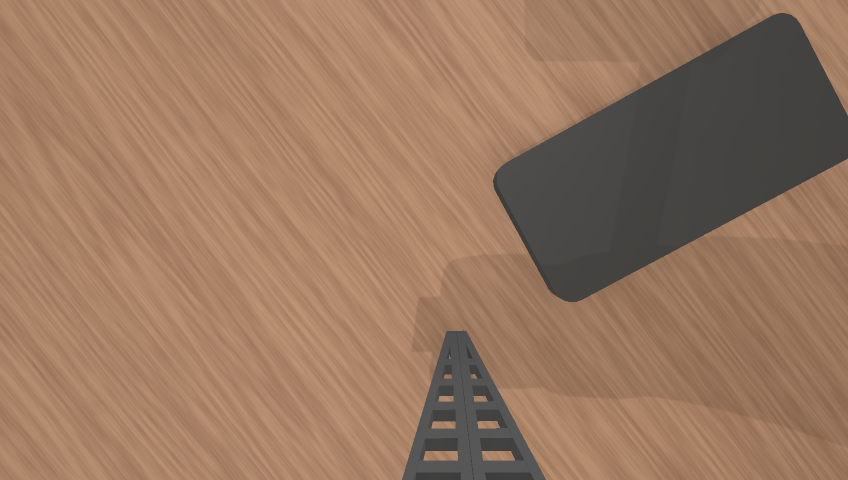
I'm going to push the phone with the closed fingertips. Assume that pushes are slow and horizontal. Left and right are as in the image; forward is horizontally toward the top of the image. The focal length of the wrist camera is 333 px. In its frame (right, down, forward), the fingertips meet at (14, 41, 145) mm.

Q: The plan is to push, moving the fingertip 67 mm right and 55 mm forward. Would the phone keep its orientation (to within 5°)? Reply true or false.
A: true
